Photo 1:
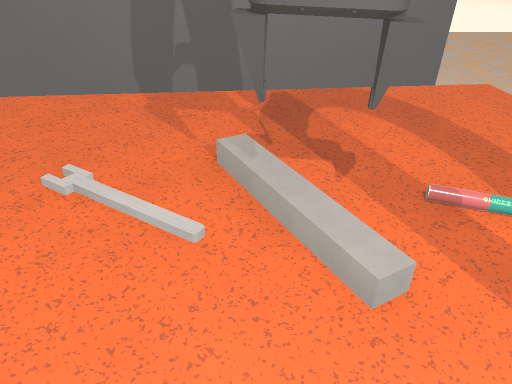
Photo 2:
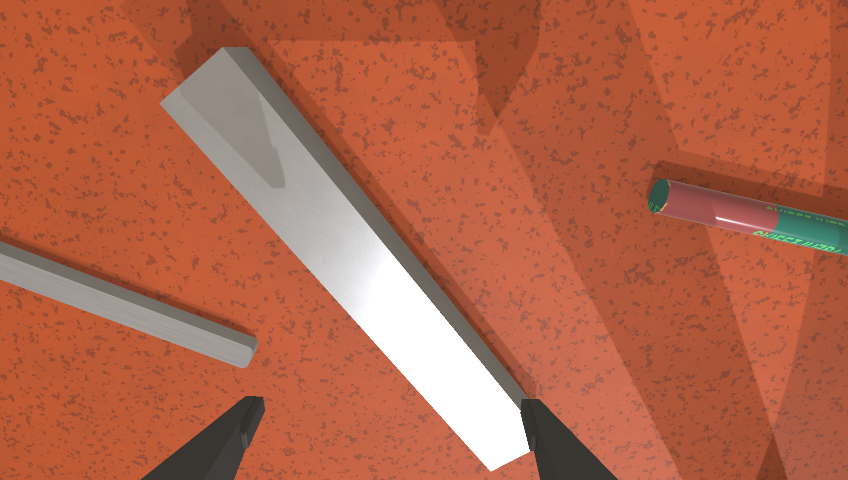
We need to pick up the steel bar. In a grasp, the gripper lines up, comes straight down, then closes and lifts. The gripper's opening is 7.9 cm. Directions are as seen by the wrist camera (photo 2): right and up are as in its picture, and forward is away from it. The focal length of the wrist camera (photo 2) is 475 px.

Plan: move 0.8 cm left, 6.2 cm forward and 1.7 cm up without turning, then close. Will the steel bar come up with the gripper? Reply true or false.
false

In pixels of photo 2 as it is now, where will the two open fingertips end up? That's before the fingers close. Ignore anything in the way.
[293, 316] and [472, 317]
